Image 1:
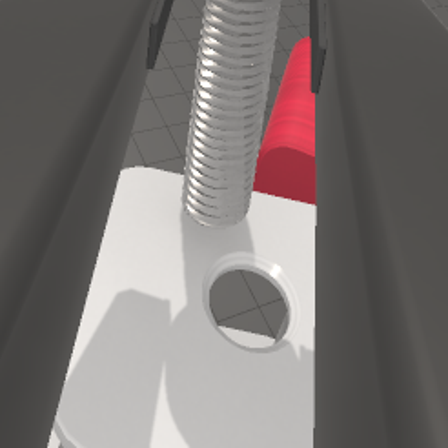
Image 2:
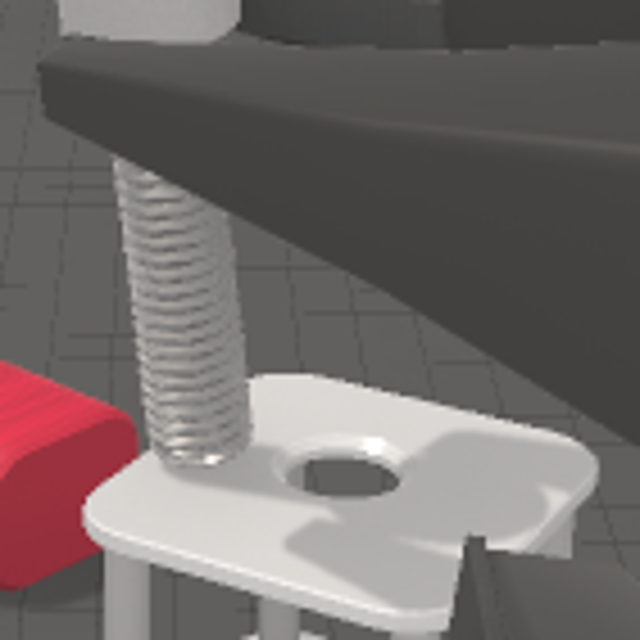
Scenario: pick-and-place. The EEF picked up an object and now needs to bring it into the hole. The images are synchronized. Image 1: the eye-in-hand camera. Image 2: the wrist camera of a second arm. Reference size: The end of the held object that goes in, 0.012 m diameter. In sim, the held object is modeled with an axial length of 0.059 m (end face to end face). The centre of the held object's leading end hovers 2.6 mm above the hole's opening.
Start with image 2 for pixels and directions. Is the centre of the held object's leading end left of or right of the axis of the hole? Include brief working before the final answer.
Tip at [201, 440], hole at [342, 465]
Gap along the axis ≈ 2.6 mm
Pushed straight in, it lands at [201, 461]
Its miss has a component of 141.5 px left
Scale that way ≈ 9.0 px/mm
Offset = 141.5 / 9.0 = 15.7 mm
So: Left
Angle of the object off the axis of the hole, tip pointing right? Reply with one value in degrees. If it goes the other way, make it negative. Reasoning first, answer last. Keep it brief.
Tip at [201, 440]
50 mm back along its center line: [152, 31]
If it were straight, that would be at [204, 11]
The difference has a component of 49.3 px left
At about 9.62 px/mm, that's 49.3 / 9.62 = 5.1 mm
Its top leans asin(5.1 / 50) = 6° that way, so its tip points right
So: 6
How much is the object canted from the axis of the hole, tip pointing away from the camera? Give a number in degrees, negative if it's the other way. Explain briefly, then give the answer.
If it were straight, the object would be seen about 64° from end-on
It's seen about 58° from end-on
Its top leans 64 - 58 = 6° closer to the camera, so its tip points farther from the camera
So: 6
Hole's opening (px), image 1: [251, 299]
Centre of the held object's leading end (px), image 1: [215, 201]
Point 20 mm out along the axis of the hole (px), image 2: [347, 300]
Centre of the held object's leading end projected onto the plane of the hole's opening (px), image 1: [211, 212]
